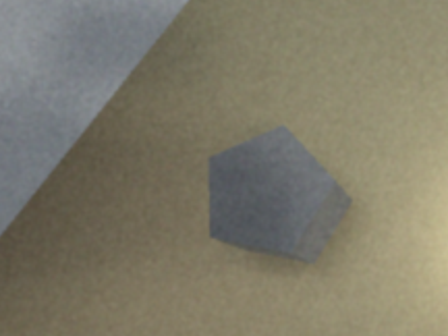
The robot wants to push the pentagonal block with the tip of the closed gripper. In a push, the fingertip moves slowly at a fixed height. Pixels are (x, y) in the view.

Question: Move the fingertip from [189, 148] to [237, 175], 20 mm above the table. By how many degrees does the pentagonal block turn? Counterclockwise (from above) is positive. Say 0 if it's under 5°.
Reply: 0
